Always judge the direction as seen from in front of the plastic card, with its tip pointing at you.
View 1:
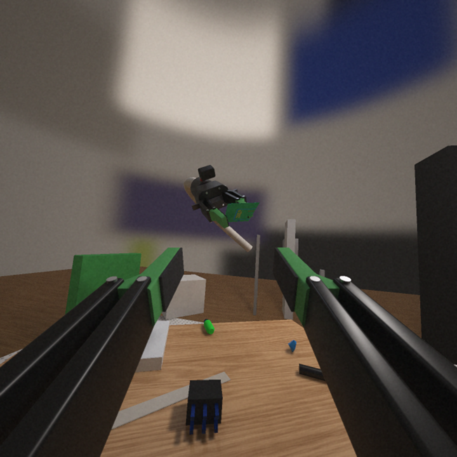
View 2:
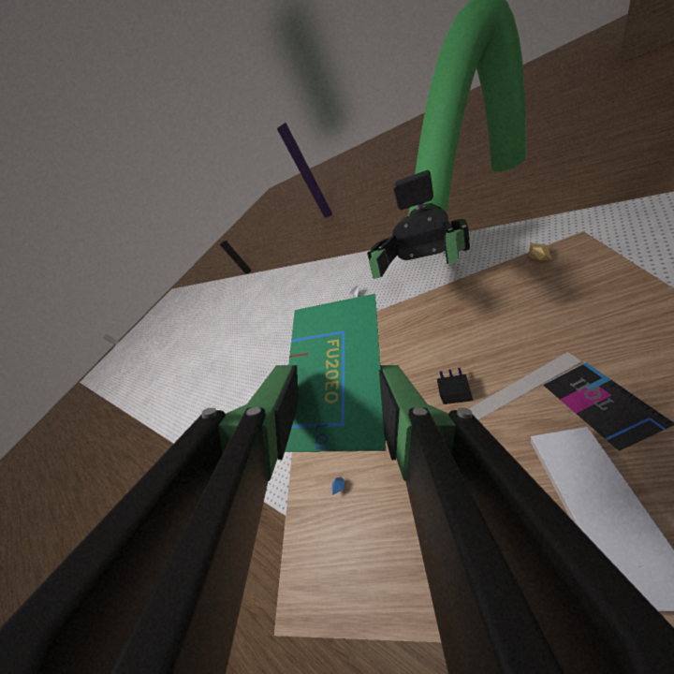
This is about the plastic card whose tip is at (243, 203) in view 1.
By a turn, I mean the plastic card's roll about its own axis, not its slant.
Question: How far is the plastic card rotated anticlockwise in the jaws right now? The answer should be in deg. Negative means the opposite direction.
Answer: -20.2
